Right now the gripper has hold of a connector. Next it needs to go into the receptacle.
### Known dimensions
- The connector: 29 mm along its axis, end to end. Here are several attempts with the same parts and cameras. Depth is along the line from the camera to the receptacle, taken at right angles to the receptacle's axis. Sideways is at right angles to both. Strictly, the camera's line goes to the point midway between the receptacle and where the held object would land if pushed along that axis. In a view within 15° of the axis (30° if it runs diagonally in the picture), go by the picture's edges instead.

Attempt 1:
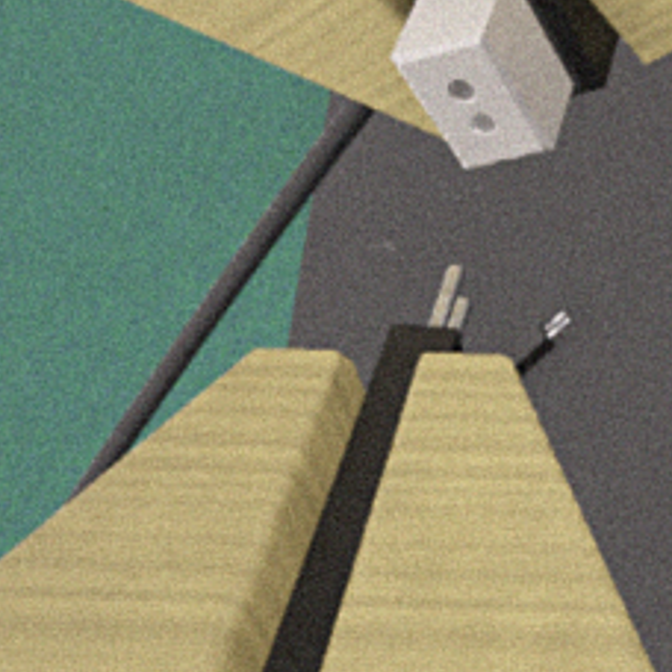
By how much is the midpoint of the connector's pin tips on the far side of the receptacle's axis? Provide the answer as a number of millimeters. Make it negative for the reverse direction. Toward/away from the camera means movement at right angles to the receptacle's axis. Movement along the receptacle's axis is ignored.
4
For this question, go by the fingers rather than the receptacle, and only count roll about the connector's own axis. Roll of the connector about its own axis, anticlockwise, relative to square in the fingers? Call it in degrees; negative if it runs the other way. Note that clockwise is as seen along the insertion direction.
-1
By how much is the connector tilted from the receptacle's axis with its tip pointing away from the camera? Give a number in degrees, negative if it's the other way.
4
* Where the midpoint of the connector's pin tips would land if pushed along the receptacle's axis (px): [501, 167]

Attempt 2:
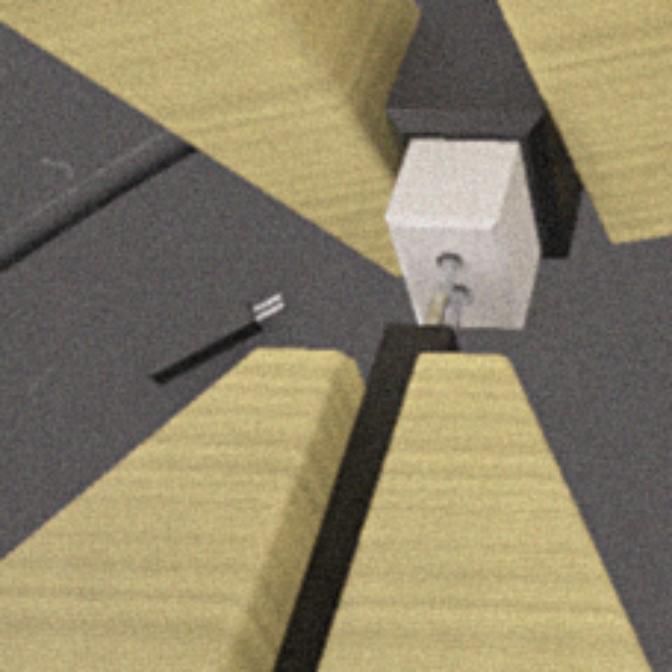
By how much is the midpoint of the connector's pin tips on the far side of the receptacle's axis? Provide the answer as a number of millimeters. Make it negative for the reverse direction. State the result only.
0
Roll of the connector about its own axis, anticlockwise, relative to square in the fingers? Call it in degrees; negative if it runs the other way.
0
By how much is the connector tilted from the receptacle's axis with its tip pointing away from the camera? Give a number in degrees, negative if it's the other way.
0
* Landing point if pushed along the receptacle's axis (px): [455, 279]

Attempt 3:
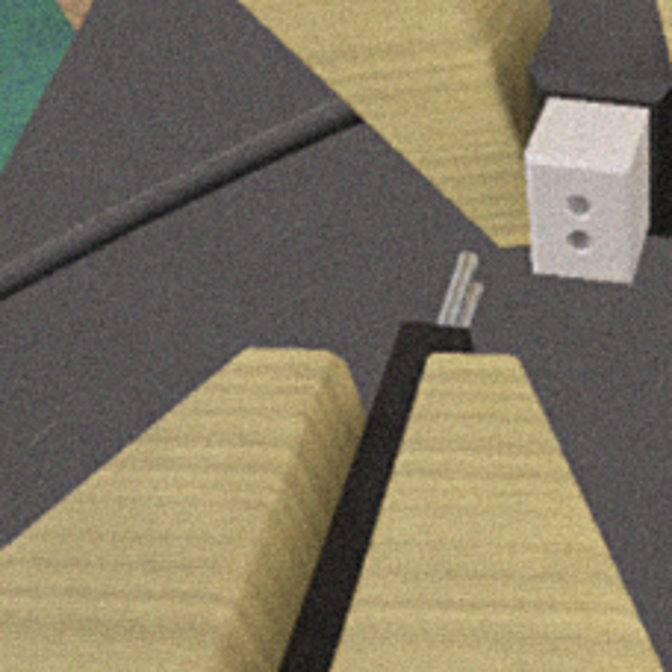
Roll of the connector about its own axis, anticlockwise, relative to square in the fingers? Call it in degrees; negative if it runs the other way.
-4
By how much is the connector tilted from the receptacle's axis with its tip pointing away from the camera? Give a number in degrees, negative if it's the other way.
-11
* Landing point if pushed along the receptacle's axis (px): [498, 212]

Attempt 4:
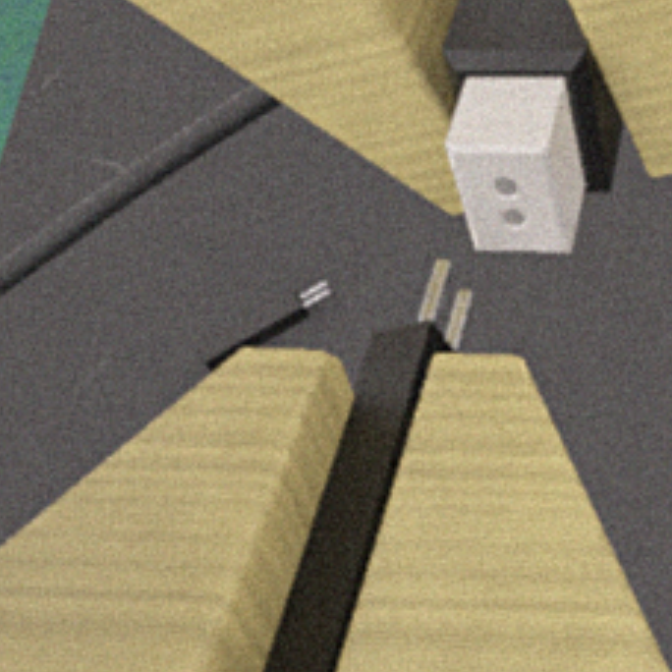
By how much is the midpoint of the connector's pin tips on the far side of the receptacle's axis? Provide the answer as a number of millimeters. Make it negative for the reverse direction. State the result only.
-1
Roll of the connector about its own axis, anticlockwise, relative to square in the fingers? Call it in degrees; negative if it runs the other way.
19
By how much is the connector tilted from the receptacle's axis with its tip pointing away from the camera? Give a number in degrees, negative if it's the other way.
0
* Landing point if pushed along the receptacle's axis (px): [483, 184]

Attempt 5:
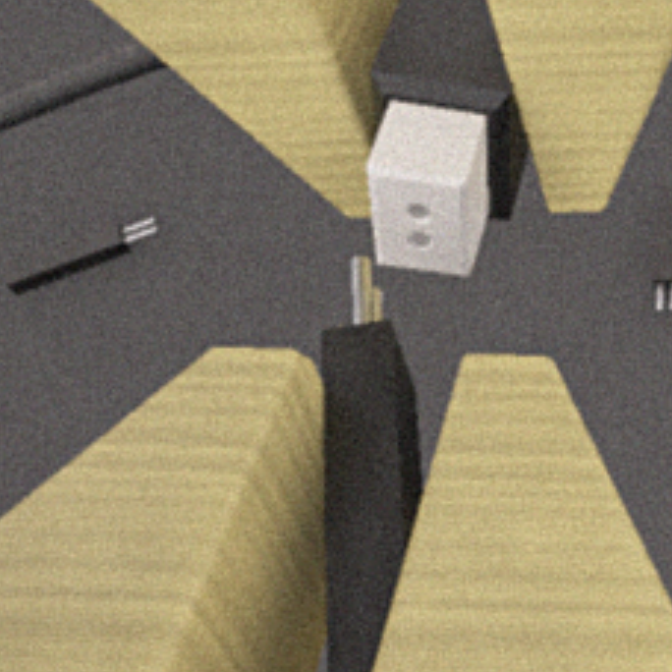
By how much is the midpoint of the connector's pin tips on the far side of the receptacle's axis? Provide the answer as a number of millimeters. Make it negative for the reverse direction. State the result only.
-6
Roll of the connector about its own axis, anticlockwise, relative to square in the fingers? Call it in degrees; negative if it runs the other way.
0
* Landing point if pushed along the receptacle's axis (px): [410, 154]

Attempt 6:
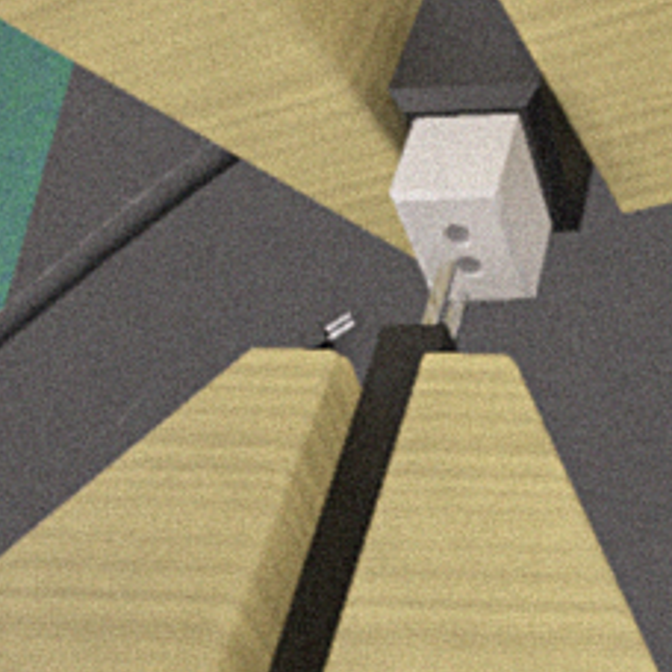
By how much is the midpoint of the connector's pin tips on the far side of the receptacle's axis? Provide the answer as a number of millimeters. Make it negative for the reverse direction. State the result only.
0
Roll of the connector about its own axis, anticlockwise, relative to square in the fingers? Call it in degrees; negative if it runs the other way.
5
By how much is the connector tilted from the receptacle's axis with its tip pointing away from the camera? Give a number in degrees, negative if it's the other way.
0
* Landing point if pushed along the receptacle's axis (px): [463, 251]

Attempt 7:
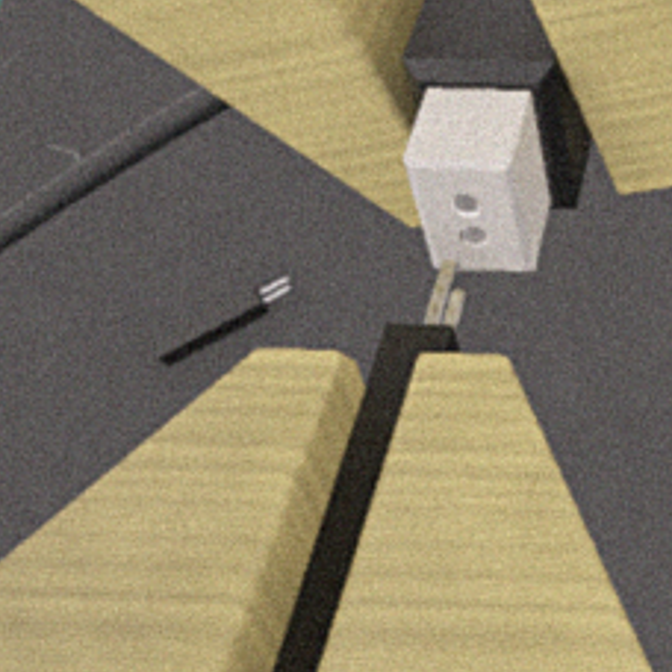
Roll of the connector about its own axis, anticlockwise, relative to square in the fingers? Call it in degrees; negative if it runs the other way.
0
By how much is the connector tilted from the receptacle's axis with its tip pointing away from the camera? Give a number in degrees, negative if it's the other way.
0
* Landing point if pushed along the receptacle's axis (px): [472, 221]

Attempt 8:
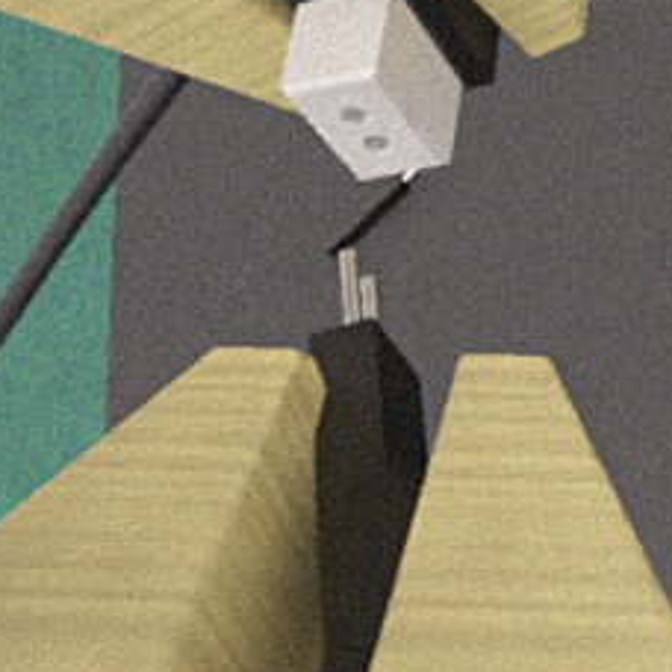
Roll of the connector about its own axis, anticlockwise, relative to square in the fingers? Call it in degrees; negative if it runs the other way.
9
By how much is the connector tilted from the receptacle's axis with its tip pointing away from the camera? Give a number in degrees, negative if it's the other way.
8
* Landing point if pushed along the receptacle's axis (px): [384, 132]
